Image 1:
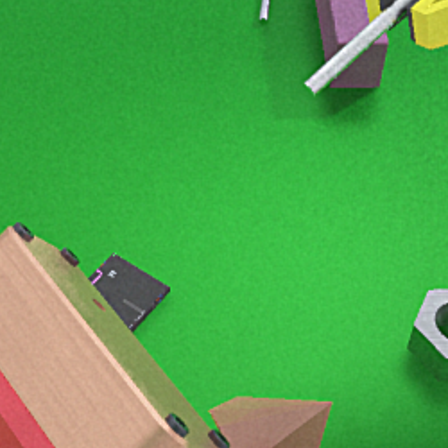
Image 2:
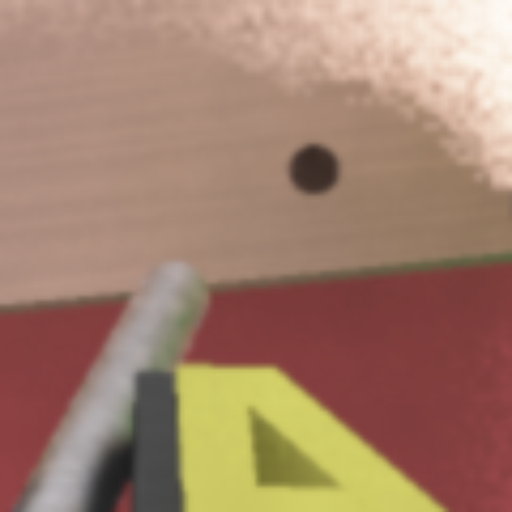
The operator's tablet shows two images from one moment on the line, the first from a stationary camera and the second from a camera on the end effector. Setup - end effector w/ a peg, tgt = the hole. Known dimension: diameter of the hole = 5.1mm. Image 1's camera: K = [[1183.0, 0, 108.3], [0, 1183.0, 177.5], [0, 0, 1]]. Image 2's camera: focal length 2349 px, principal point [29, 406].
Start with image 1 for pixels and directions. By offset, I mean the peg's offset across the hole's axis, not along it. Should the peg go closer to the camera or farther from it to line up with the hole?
Farther
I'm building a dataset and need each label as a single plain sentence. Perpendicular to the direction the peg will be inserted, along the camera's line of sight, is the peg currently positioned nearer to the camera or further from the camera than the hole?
It is positioned nearer to the camera.
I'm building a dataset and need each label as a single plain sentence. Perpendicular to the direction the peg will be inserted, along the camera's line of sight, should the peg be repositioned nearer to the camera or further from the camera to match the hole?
It should be repositioned further from the camera.
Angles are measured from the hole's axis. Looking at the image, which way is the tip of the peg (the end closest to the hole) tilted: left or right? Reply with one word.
left
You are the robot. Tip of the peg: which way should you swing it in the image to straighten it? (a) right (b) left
a
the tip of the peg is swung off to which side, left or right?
left
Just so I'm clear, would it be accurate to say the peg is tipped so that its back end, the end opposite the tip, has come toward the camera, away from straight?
No
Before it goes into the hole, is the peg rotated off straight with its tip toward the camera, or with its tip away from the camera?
It's rotated with its tip toward the camera.
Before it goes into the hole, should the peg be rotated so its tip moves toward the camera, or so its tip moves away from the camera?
It should be rotated so its tip moves away from the camera.
